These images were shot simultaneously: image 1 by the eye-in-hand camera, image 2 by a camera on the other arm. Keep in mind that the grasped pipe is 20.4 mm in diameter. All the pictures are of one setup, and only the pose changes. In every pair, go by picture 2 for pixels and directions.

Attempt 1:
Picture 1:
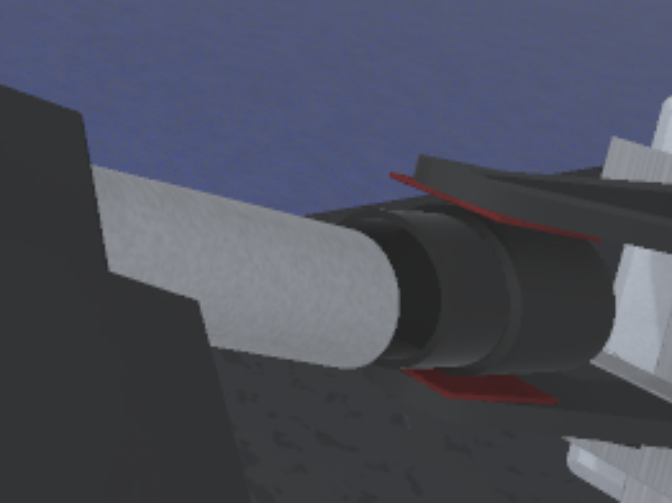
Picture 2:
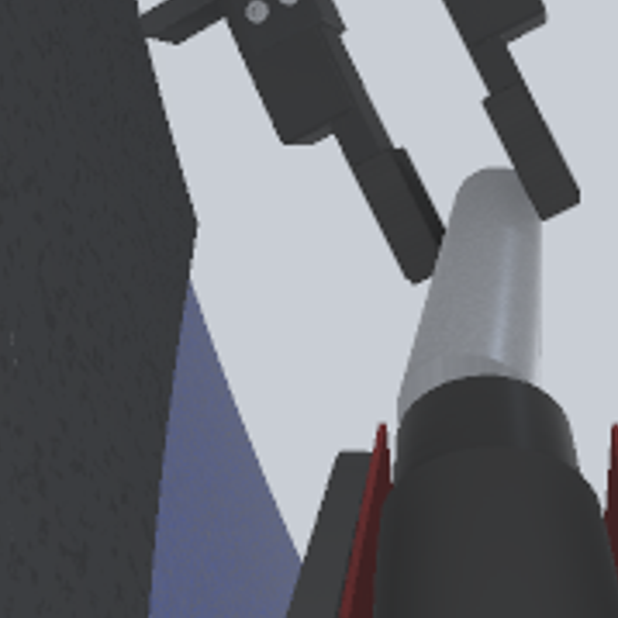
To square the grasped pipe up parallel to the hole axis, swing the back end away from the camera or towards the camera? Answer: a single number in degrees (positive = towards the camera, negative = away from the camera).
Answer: +5

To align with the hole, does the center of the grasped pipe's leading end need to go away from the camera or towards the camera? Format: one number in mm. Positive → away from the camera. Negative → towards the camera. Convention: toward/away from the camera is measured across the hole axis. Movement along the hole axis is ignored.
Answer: -0.7

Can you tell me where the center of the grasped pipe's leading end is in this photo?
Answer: [468, 416]

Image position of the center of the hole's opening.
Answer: [484, 445]

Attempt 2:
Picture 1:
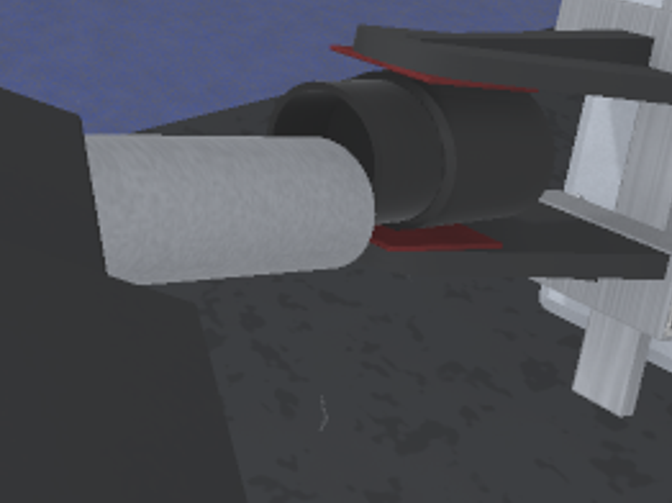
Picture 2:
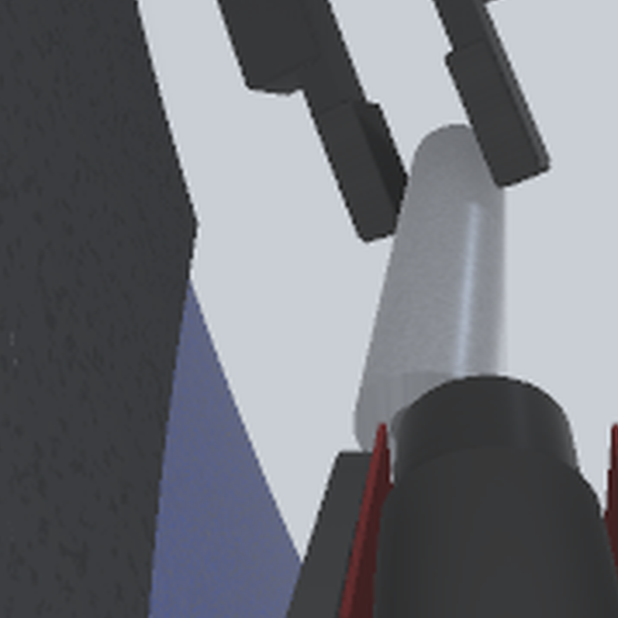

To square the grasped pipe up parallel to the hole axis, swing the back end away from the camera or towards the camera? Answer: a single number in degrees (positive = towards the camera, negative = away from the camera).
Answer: -2

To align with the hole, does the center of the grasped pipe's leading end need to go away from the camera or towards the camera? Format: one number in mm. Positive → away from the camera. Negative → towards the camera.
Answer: +2.0

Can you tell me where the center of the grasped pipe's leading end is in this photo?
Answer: [429, 431]

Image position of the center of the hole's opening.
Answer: [484, 445]

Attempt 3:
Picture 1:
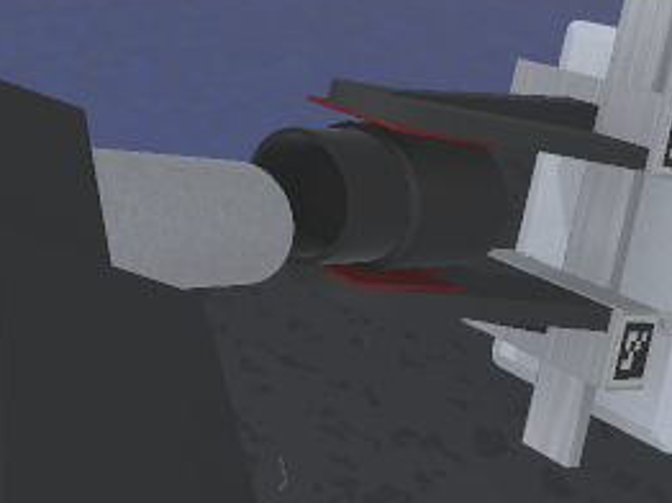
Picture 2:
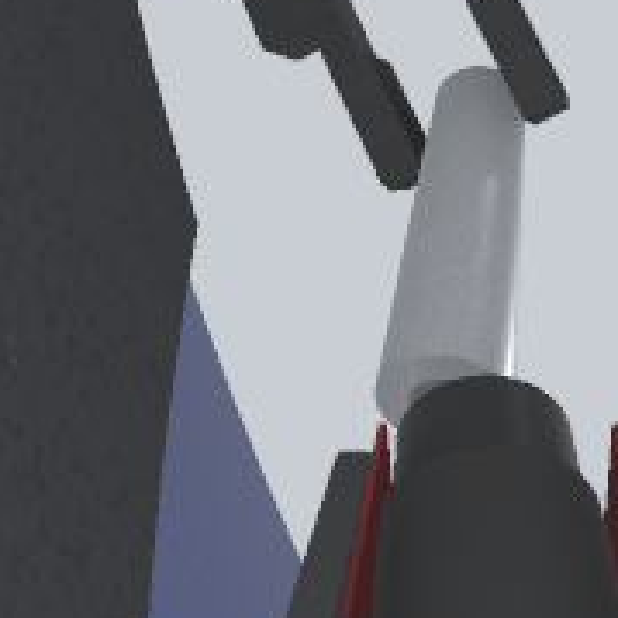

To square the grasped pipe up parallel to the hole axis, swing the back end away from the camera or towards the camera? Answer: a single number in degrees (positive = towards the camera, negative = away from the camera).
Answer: -12

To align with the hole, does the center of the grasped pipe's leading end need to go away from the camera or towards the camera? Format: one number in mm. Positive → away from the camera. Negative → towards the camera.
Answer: -1.7

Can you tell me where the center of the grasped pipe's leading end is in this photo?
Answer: [443, 402]

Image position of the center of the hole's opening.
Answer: [484, 445]

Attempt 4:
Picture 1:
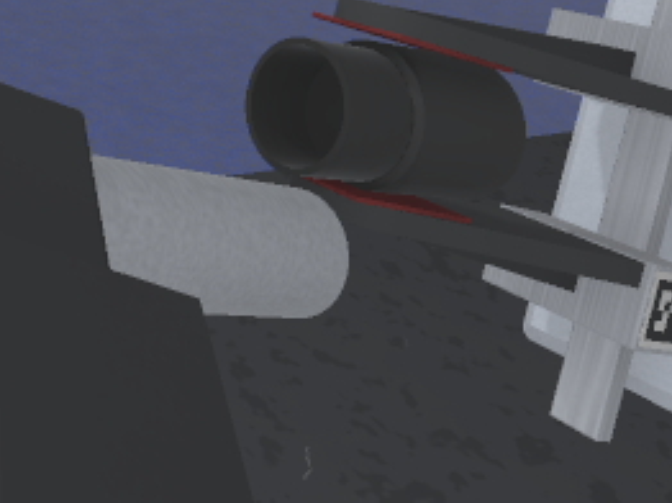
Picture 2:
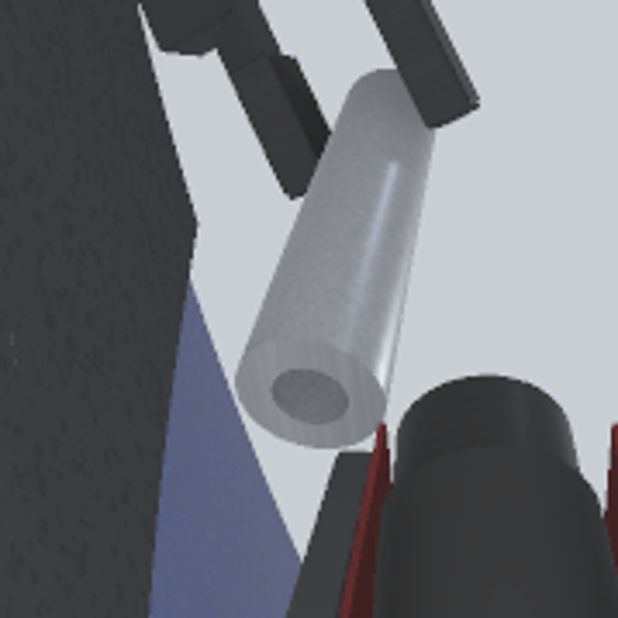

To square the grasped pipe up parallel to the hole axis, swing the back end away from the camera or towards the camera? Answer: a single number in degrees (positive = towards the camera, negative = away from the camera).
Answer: -8

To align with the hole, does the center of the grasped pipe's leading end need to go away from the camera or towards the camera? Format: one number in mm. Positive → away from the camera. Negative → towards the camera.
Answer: +4.9

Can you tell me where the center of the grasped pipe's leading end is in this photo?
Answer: [309, 397]

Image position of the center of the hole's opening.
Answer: [484, 445]

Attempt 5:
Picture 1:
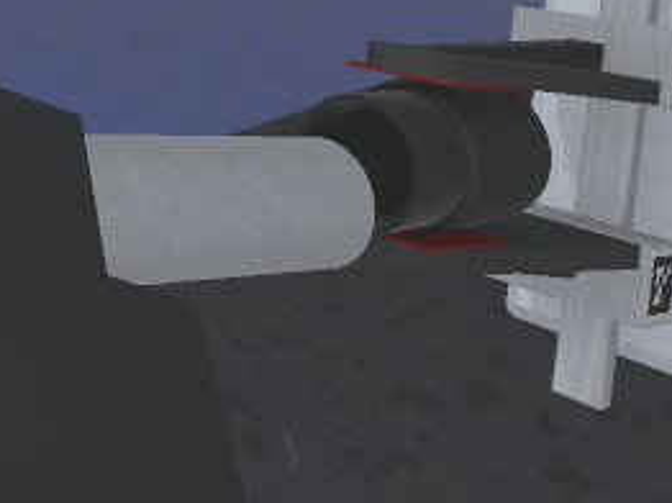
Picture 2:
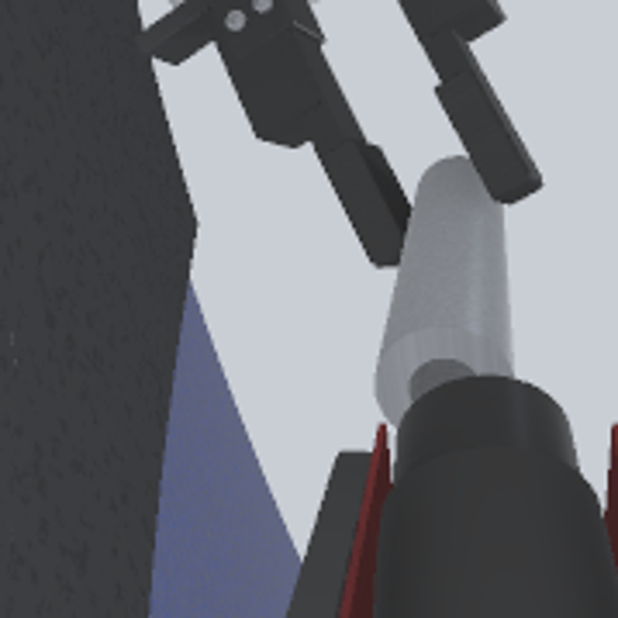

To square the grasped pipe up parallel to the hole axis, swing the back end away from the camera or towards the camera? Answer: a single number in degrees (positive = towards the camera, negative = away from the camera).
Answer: +5

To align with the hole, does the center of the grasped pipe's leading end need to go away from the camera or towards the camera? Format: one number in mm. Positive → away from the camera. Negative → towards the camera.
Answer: +1.2

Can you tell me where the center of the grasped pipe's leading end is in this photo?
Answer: [444, 389]

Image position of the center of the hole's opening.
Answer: [484, 445]

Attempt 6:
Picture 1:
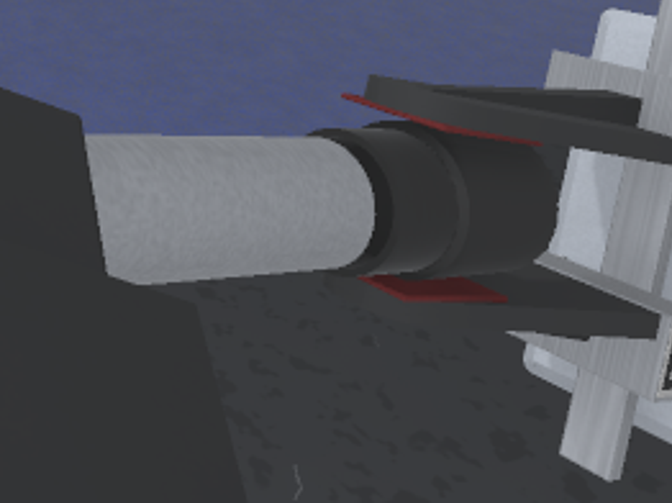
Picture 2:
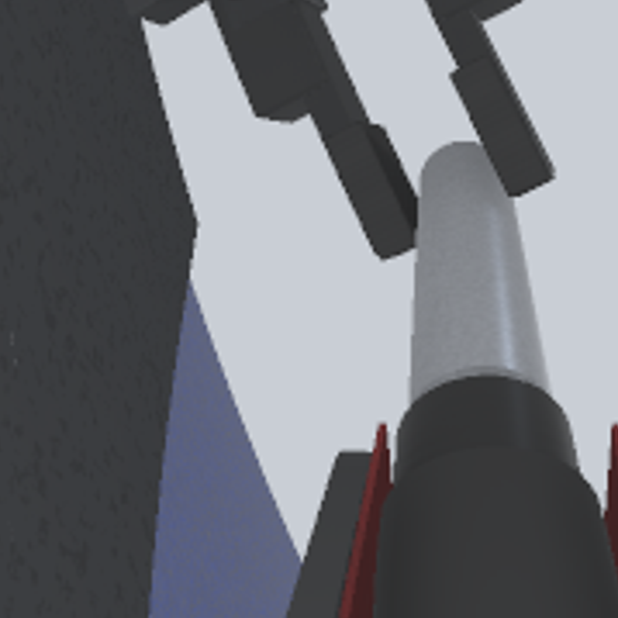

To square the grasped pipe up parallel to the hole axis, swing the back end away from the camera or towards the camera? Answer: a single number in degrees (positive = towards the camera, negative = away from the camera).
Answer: 0

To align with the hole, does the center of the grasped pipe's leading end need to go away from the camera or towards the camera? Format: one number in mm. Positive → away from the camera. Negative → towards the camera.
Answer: 0.0

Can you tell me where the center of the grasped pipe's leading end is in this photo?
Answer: [482, 425]

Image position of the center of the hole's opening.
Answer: [484, 445]
